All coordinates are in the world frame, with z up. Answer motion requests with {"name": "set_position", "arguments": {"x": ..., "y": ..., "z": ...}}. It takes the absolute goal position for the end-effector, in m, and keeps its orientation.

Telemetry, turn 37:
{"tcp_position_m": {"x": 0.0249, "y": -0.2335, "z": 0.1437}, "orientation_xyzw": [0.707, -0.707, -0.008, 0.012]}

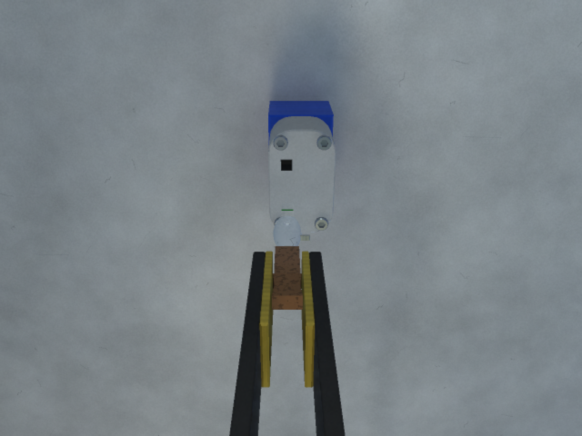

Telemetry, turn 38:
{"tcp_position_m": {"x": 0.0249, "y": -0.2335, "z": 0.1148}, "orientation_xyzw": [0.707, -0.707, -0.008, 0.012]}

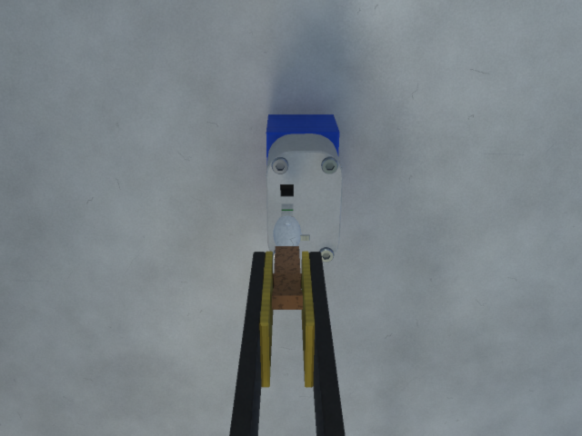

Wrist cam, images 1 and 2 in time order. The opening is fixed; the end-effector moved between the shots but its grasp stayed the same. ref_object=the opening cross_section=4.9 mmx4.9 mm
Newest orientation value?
[0.707, -0.707, -0.008, 0.012]
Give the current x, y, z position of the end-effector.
{"x": 0.0249, "y": -0.2335, "z": 0.1148}
